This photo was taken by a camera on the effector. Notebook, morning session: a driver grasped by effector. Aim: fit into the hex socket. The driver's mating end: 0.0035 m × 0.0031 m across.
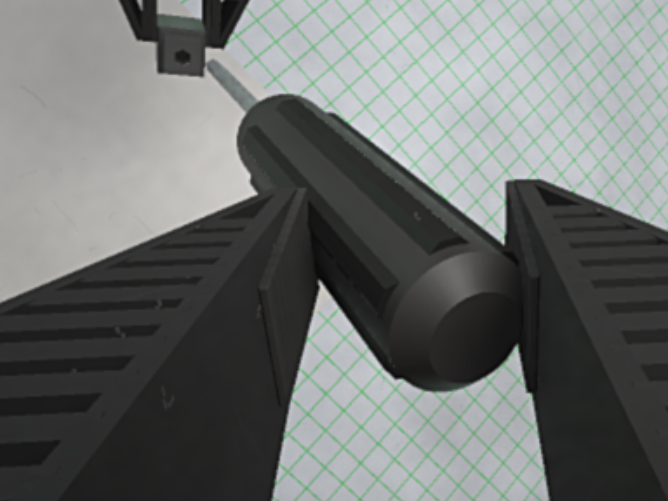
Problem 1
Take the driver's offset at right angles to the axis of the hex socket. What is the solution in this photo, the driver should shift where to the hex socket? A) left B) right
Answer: A

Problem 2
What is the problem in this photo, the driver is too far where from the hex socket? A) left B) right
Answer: B

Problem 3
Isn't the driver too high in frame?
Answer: No

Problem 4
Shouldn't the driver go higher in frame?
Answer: Yes

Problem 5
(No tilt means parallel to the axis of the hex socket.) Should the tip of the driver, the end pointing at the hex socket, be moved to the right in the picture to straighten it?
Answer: Yes

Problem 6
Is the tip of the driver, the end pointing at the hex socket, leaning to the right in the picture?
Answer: No
